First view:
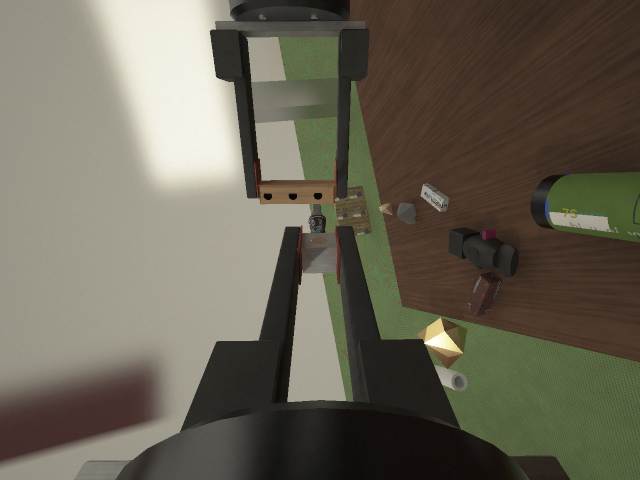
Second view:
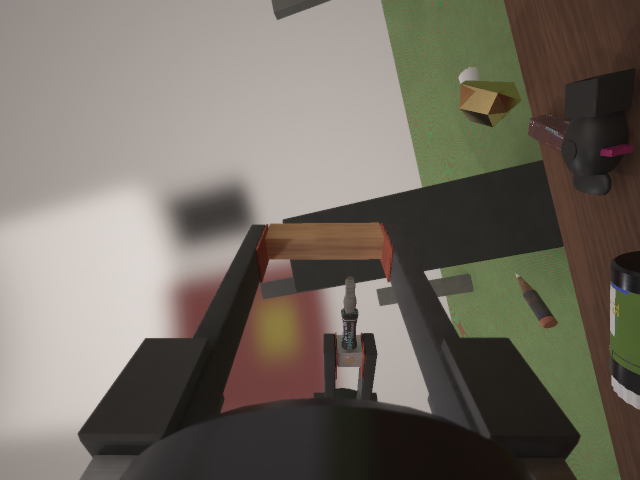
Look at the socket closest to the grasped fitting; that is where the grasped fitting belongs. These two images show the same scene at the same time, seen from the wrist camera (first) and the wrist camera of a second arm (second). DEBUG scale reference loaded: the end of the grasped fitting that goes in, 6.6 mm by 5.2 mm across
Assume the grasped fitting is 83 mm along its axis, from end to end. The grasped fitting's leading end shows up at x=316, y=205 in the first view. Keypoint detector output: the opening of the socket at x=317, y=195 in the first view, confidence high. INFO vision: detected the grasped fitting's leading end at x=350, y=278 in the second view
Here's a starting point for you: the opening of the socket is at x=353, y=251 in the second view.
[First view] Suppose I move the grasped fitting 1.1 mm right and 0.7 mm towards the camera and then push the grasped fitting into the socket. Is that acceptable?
Yes. It's already straight, so go ahead.
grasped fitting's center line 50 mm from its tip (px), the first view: x=318, y=233
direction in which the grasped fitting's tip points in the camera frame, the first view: [-0.03, -0.47, 0.88]
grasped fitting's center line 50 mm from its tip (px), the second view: x=349, y=329
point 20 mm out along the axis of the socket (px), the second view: x=352, y=277
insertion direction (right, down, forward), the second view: [-0.01, -0.85, -0.53]
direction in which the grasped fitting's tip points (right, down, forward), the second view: [-0.04, -0.85, -0.53]
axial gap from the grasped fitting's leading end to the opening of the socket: 21.9 mm
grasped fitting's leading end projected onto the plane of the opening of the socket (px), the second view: x=352, y=251
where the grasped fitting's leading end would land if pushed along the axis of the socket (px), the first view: x=316, y=196
